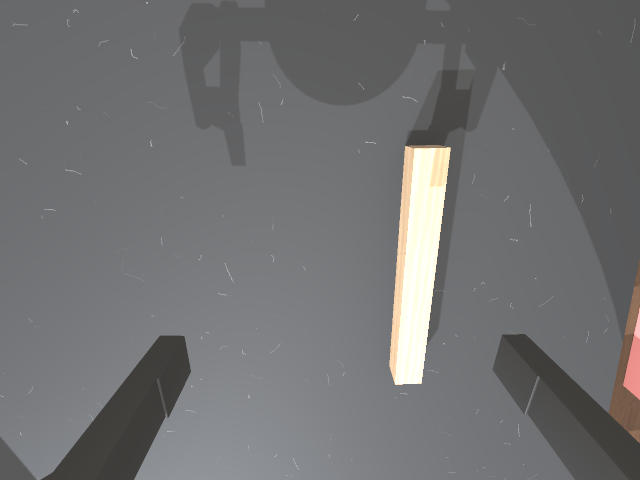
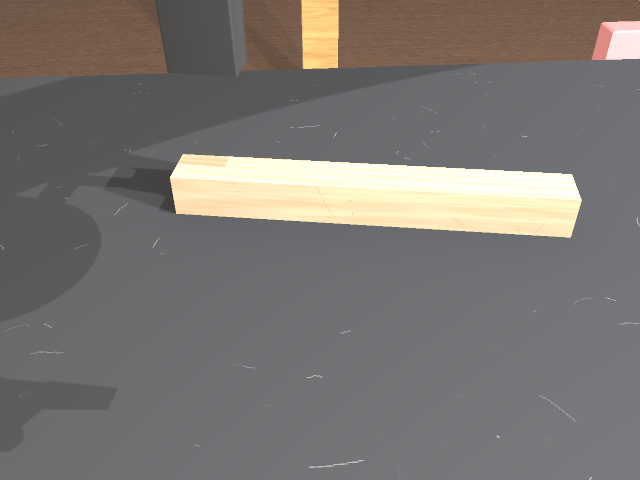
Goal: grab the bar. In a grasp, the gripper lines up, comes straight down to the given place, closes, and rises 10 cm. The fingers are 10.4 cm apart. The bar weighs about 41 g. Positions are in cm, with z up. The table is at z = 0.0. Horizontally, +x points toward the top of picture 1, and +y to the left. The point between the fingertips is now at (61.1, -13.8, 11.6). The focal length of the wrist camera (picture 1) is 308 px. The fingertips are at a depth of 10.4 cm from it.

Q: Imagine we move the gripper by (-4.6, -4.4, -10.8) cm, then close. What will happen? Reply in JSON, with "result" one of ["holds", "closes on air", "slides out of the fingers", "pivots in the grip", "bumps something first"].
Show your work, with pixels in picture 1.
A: Open fingertips: (317, 296) and (461, 296)
Their height above the table: 0.8 cm
Way in: clear.
The fingers overlap it by 1.2 cm from their tips.
Width at the pads: 2.1 cm
Once gripped, the pads press on it about 5° from head-on.
Weight: about 41 g
Center of mass: (414, 277), 1.6 cm horizontally from the middle of where it's gripped
The pads can hold that.
Answer: {"result": "holds"}

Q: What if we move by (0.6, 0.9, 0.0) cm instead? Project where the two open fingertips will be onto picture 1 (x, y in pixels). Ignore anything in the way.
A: (157, 340) and (472, 339)

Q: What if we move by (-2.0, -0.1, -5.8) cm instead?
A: (238, 306) and (432, 305)

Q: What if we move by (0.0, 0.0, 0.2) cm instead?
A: (185, 359) and (500, 357)

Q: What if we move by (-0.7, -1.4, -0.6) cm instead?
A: (236, 356) and (521, 355)

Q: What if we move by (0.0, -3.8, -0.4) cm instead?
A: (301, 343) and (595, 342)

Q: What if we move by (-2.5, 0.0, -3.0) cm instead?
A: (222, 350) and (448, 349)

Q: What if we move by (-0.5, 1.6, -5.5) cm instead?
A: (200, 285) and (405, 285)
